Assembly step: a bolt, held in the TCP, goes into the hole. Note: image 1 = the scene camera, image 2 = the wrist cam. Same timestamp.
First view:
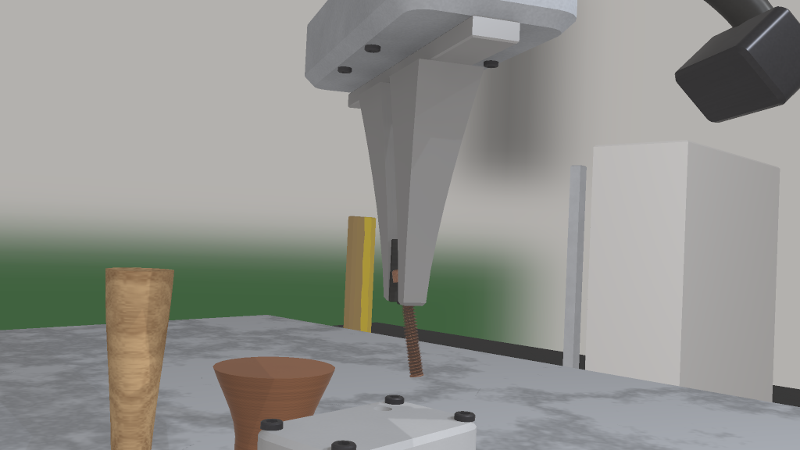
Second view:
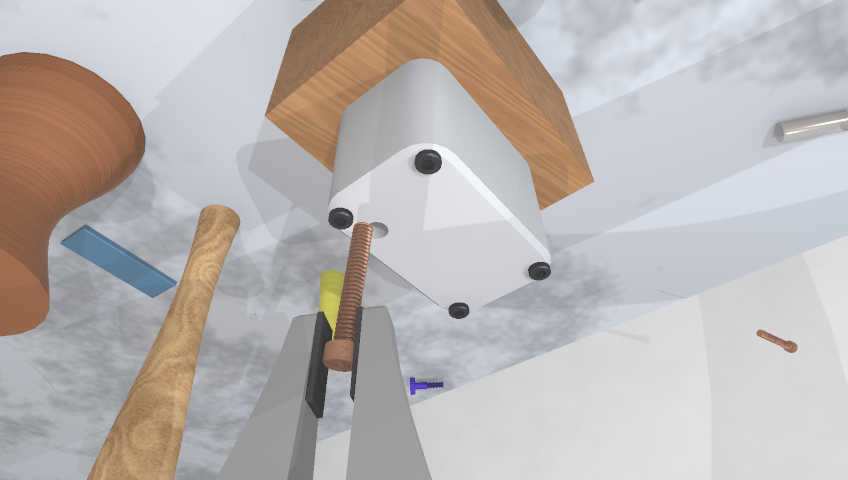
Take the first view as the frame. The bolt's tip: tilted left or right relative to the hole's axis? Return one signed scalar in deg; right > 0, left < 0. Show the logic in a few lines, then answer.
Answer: Tip at (416, 376)
20 mm back along its center line: (409, 316)
If it were straight, that would be at (419, 316)
The difference has a component of 10.1 px left
At about 2.97 px/mm, that's 10.1 / 2.97 = 3.4 mm
Its tail end leans asin(3.4 / 20) = 10° that way, so its tip points right
Final answer: 10
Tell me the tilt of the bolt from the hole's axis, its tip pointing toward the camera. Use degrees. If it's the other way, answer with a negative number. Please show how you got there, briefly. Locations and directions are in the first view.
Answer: If it were straight, the bolt would be seen about 79° from end-on
It's seen about 83° from end-on
Its tail end leans 83 - 79 = 4° away from the camera, so its tip points toward the camera
Final answer: 4
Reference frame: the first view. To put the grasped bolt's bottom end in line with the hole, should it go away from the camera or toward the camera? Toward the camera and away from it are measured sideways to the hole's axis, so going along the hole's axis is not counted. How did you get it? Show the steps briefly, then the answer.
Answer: The first view: tip at (416, 376), hole at (382, 408)
The second view: tip at (363, 227), hole at (376, 230)
Let g be the gap along the axis, d the offset away from the first view's camera, and s the offset to the right in the first view
s ≈ 10.9 mm
In the first view it looks 11.0 mm out along the axis: 0.97 g + 0.23 d = 11.0
In the second view it looks -3.3 mm across the axis (right is positive): -1.0 d + 0.08 s = -3.3
Solving: g = 10.4 mm, d = 4.2 mm
Final answer: toward
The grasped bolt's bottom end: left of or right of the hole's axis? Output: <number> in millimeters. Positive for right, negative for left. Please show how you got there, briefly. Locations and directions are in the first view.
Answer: Tip at (416, 376), hole at (382, 408)
Gap along the axis ≈ 10.4 mm
Pushed straight in, it lands at (415, 407)
Its miss has a component of 32.9 px right
Scale that way ≈ 3.01 px/mm
Offset = 32.9 / 3.01 = 10.9 mm
Final answer: 10.9
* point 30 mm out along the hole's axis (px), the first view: (386, 317)
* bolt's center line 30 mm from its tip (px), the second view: (344, 338)
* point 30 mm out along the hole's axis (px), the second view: (371, 319)
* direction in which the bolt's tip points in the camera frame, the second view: [0.06, -0.81, 0.58]
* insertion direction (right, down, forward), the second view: [-0.03, -0.71, 0.70]
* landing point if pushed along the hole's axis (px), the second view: (365, 199)
